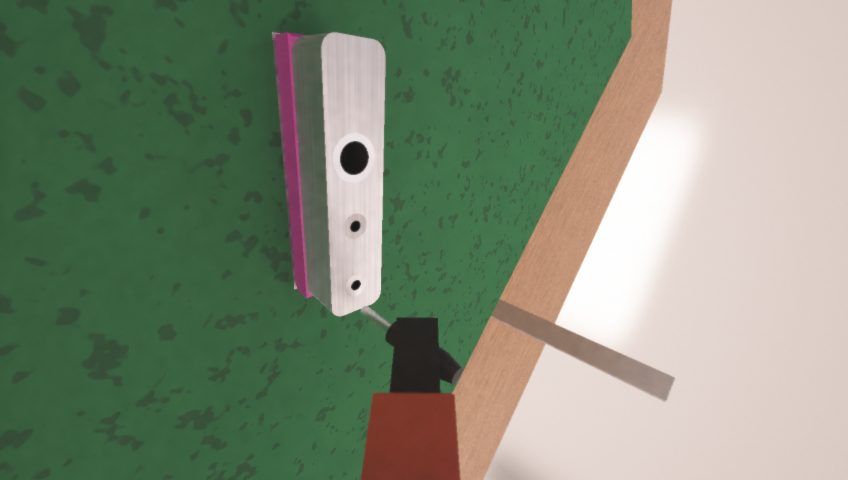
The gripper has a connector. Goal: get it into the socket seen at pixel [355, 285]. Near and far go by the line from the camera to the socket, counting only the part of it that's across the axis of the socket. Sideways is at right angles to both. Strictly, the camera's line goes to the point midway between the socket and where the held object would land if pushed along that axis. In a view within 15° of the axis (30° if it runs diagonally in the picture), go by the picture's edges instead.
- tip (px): (363, 309)
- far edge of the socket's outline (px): (359, 287)
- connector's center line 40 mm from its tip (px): (438, 362)
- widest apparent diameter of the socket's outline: 12 px
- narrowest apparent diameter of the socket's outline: 8 px
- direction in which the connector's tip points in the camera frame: [-0.76, -0.37, 0.54]
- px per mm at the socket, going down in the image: 2.5
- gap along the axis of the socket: 4 mm
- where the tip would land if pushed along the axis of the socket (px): (357, 305)
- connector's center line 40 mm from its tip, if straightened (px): (429, 362)
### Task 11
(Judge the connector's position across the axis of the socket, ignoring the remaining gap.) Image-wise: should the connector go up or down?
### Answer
Up
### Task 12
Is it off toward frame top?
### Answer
No
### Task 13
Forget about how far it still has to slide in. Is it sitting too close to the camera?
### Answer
No
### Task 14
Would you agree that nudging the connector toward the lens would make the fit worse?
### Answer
No
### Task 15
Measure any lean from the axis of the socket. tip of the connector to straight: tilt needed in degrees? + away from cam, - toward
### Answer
+8.5°
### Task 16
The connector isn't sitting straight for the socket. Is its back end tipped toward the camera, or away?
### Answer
Away
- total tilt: 8.9°
